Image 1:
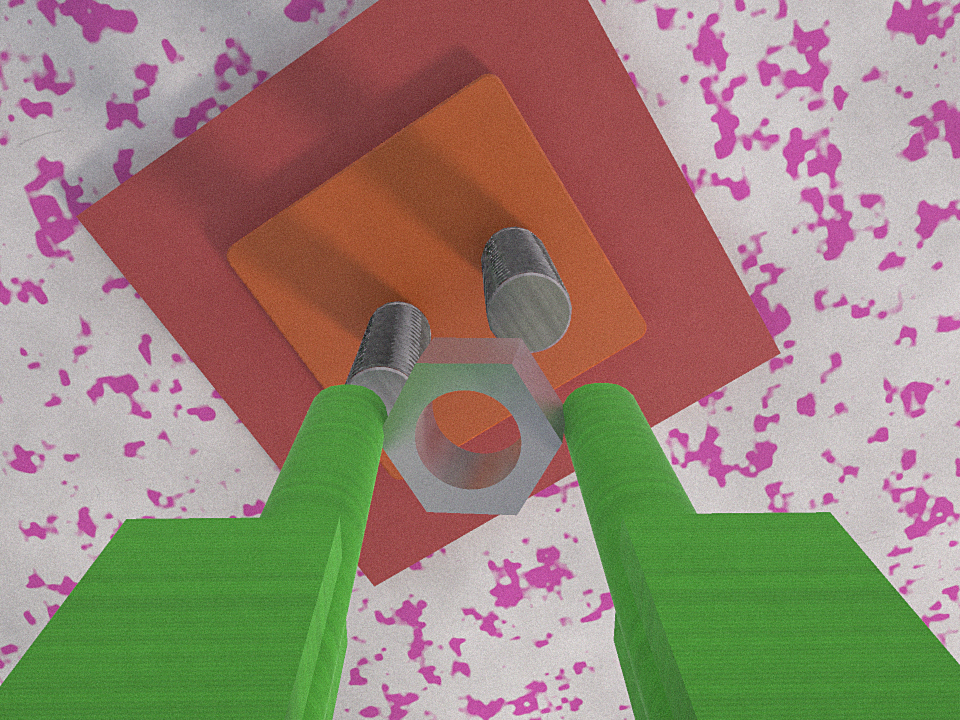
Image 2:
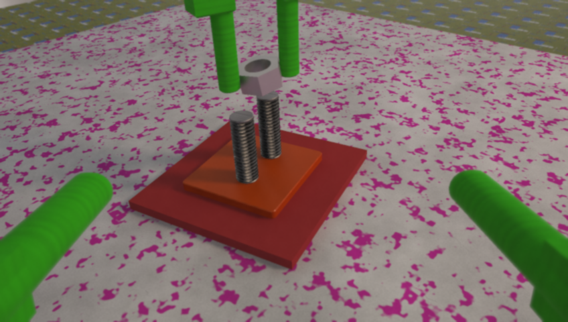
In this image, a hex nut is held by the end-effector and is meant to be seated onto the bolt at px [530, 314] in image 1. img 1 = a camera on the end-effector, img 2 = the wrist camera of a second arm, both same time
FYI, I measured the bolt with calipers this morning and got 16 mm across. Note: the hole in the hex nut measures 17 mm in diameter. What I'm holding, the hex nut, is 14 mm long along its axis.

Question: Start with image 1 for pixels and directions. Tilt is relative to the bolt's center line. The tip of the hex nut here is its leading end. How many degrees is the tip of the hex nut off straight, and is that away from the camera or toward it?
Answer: 2°, away from the camera

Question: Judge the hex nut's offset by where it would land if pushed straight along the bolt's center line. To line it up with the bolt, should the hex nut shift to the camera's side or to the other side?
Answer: the camera's side

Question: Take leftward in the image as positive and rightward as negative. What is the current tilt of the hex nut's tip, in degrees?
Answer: -10°

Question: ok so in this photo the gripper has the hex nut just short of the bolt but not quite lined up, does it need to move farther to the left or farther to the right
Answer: farther to the right
